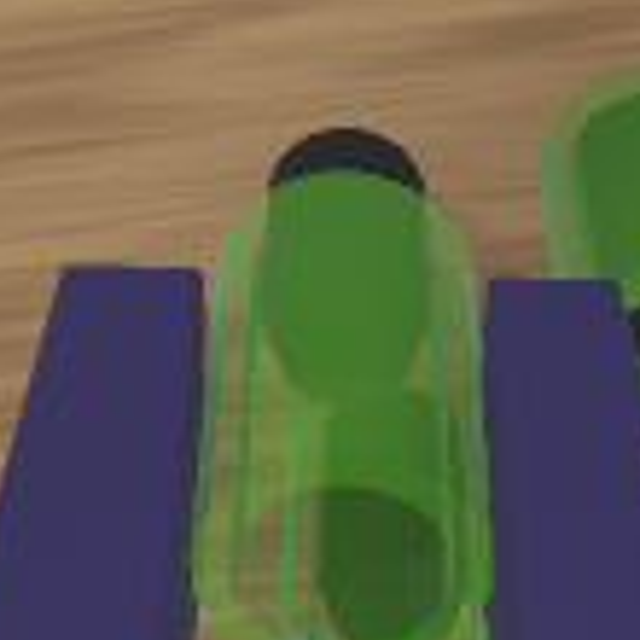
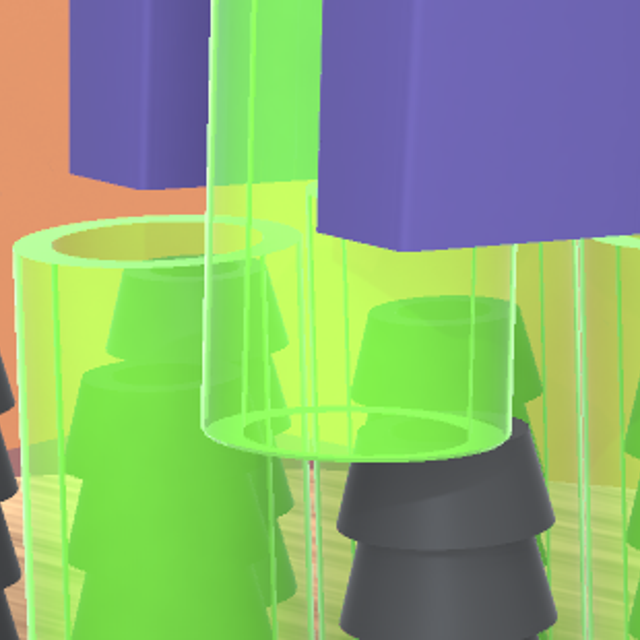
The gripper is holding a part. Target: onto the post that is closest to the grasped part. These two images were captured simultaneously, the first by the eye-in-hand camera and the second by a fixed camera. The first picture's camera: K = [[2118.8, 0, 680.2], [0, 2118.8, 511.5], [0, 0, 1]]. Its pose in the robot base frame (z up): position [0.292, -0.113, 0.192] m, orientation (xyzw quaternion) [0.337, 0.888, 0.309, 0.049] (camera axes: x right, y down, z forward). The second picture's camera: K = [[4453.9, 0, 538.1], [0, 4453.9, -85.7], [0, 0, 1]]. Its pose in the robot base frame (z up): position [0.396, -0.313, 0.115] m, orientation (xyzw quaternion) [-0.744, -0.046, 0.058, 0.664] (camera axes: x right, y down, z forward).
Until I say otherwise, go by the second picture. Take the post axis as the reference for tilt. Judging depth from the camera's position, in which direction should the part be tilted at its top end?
Toward the camera's position
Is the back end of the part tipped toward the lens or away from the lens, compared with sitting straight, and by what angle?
Away from the lens, 2°
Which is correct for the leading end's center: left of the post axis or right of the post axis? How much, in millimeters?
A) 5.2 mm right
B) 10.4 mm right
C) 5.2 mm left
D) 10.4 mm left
C
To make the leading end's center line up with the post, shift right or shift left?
right
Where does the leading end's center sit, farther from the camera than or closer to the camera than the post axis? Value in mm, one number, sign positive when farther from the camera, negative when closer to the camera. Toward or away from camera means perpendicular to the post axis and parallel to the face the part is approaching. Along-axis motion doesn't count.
-3.5
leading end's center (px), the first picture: [346, 279]
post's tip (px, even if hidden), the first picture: [345, 347]
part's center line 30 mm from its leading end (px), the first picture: [343, 545]
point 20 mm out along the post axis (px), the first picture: [343, 501]
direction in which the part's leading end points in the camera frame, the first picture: [-0.11, -0.64, 0.76]
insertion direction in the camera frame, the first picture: [-0.12, -0.58, 0.80]
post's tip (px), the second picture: [443, 429]
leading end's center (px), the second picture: [356, 433]
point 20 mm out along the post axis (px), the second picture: [434, 100]
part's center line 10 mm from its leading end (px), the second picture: [360, 266]
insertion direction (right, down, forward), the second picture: [0.02, 0.99, 0.11]
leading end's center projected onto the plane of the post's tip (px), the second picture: [356, 445]
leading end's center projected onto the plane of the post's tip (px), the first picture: [346, 274]
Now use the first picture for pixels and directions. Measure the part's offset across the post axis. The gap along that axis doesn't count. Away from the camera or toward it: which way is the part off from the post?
toward
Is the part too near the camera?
Yes
